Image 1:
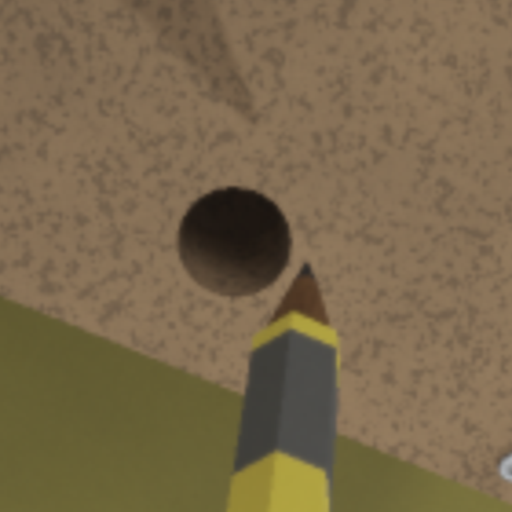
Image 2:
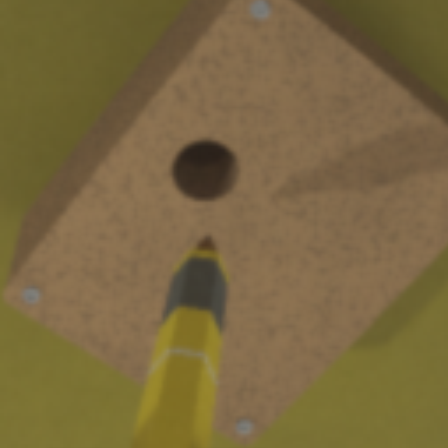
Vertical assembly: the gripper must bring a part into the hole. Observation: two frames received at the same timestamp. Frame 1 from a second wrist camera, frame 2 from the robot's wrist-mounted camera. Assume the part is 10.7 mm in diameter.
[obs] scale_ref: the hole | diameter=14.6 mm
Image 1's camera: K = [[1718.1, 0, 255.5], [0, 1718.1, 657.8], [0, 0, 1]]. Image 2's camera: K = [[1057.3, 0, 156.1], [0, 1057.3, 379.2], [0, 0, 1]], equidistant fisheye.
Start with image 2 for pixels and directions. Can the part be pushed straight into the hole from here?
No. Tilt the part's tail end 5.4 degrees right and 6.5 degrees away from the camera, pivoting on its leading end. Move the part 9 mm toward the camera. Then guide it straight in.
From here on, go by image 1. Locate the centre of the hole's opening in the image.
(234, 243)
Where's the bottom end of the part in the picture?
(306, 267)
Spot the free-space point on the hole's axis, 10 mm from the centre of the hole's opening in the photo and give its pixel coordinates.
(233, 272)
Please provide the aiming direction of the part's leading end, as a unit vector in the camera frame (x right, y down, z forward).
[0.08, -0.66, 0.75]
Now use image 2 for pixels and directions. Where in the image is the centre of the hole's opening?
(205, 171)
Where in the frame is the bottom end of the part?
(208, 236)
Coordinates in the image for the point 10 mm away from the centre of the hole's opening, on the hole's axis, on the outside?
(207, 189)
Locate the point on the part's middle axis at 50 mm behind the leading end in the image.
(189, 343)
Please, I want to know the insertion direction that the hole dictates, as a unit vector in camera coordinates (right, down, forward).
[0.00, -0.56, 0.83]
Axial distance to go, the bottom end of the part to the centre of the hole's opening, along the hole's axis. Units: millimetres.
14 mm
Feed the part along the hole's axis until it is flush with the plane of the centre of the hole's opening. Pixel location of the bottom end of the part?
(205, 209)
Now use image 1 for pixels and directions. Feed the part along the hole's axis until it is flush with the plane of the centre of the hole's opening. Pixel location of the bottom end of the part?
(304, 226)
